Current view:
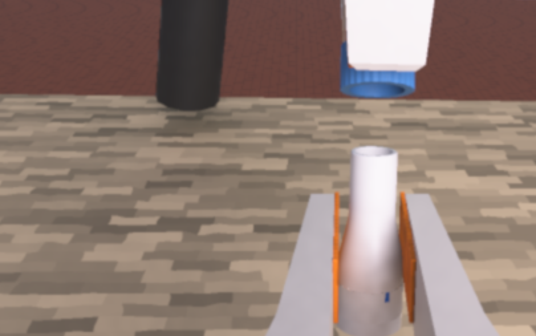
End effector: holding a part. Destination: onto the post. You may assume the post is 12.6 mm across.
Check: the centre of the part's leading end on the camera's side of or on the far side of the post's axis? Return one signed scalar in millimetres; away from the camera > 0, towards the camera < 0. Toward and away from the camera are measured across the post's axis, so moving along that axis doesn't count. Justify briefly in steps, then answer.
Leading end at [377, 90], post at [374, 151]
Gap along the axis ≈ 17.0 mm
Pushed straight on, it lands at [375, 154]
Its miss has a component of 3.4 px towards the camera
Scale that way ≈ 0.85 px/mm
Offset = 3.4 / 0.85 = 4.0 mm
Answer: -4.0
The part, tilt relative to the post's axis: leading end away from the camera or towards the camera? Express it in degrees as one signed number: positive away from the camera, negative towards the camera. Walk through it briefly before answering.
If it were straight, the part would be seen about 82° from end-on
It's seen about 103° from end-on
Its rear end leans 103 - 82 = 21° away from the camera, so its leading end points towards the camera
Answer: -21
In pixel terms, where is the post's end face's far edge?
[374, 146]
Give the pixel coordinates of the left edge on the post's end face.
[350, 150]
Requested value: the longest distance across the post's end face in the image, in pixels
47
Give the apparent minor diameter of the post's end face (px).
10
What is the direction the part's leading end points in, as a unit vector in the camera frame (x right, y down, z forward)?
[-0.01, 0.97, -0.26]
